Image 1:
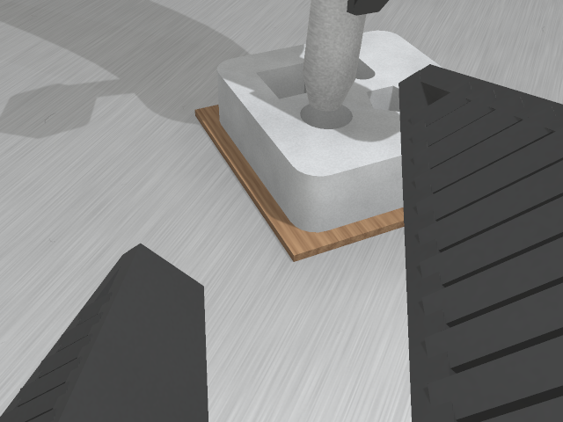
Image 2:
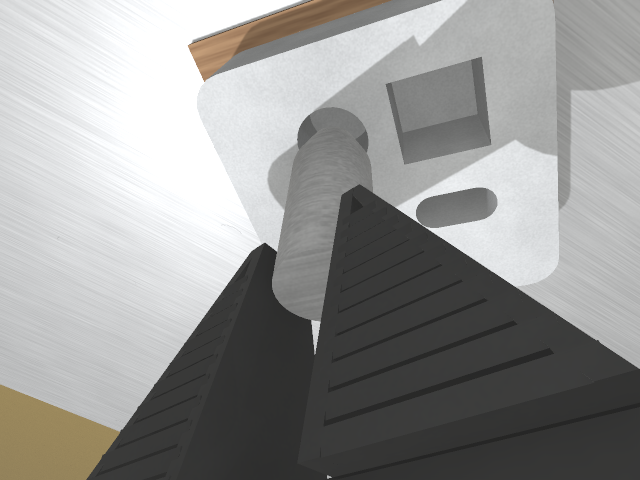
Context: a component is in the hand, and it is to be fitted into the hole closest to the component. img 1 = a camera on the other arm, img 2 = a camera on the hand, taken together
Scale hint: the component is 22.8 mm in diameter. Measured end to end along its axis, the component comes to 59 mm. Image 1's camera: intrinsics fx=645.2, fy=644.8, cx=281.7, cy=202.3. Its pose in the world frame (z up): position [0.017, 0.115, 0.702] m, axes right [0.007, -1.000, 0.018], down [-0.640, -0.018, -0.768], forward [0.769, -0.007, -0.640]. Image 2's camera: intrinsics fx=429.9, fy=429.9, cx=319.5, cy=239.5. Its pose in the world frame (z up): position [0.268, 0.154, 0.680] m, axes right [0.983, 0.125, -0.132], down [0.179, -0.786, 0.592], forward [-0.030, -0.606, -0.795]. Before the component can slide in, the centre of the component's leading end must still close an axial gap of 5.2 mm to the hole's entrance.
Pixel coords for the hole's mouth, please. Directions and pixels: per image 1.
(326, 114)
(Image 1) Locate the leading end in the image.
(324, 103)
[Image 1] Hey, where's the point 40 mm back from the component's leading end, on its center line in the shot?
(337, 14)
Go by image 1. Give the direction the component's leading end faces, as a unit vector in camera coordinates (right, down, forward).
[-0.09, 0.82, 0.56]
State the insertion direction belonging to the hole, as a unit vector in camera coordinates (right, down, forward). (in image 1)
[-0.02, 0.77, 0.64]
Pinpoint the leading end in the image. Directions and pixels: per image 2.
(333, 146)
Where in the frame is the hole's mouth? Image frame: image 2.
(332, 142)
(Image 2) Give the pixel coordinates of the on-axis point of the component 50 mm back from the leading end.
(327, 257)
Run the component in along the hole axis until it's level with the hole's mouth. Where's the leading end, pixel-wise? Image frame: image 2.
(334, 140)
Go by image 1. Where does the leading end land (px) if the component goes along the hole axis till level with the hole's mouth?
(324, 114)
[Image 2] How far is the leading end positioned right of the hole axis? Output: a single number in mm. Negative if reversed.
0.5
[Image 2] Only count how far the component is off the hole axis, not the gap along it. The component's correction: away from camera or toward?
Away from the camera.
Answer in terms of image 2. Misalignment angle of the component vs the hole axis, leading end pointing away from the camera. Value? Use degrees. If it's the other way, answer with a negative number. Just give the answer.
-4
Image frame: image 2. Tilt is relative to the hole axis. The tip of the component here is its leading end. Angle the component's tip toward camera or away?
away
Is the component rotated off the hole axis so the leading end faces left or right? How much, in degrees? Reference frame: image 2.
left, 6°
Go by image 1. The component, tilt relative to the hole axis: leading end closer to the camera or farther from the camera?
closer
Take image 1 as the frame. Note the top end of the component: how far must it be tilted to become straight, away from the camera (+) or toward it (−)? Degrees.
-6°
